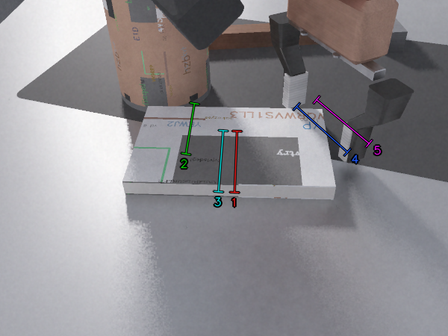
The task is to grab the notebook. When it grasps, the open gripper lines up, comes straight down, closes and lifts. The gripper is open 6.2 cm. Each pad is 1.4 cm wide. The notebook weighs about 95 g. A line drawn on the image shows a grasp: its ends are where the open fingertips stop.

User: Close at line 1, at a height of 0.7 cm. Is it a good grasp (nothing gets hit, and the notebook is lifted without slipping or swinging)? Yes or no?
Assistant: No
